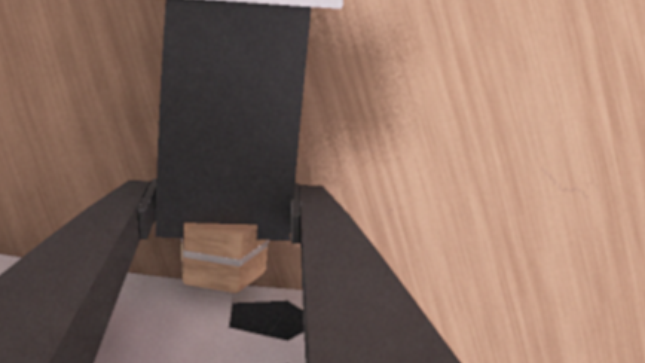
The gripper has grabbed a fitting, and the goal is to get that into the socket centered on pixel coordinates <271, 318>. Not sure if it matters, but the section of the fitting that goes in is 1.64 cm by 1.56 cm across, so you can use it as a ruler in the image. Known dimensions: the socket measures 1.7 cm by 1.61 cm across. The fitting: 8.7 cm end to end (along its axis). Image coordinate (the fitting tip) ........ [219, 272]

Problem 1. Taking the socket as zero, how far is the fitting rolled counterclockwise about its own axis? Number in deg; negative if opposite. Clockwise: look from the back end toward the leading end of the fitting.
9
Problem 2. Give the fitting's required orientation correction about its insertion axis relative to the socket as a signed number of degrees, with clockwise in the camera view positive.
9°
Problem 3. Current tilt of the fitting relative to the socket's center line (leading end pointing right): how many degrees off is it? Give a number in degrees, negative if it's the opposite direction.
0
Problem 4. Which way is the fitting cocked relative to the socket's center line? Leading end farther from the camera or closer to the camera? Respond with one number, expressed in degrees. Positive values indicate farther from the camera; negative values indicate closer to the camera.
5
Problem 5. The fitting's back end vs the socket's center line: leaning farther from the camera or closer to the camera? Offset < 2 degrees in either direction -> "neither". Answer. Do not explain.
closer
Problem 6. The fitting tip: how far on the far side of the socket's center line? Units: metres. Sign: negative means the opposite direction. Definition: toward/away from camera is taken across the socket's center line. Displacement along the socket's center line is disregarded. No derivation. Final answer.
0.0112
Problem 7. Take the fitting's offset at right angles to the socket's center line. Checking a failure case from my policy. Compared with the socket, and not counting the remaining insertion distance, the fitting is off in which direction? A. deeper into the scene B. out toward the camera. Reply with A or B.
A
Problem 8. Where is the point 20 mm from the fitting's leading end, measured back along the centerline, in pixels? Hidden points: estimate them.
[224, 172]
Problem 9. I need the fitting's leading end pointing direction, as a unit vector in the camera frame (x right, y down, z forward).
[-0.10, 0.98, 0.14]
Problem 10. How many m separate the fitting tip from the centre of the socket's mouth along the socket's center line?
0.0033 m
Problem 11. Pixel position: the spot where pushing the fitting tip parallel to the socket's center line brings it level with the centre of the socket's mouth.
[218, 288]
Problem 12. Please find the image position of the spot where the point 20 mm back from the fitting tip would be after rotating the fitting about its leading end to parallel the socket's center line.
[226, 169]
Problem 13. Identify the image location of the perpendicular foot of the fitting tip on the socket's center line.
[273, 301]
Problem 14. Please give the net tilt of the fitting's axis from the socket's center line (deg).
5
